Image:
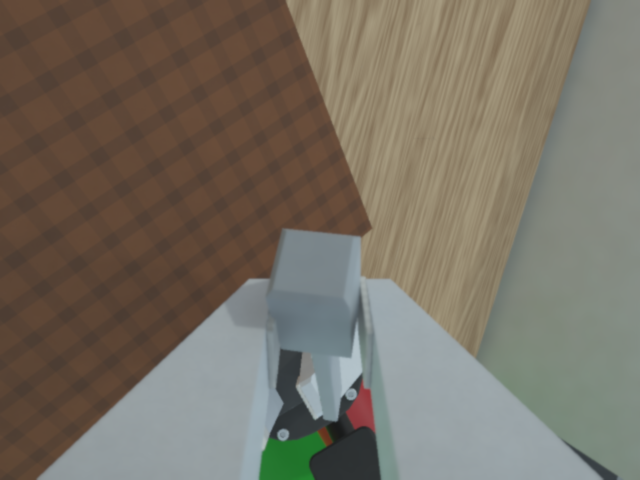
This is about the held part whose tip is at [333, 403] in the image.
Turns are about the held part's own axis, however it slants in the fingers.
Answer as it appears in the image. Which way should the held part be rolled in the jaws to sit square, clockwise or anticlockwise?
Anticlockwise
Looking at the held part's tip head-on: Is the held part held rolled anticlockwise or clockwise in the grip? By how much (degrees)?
Anticlockwise, 10°
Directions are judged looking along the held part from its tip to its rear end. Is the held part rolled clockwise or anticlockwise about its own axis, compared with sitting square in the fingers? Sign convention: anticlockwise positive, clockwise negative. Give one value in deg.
10
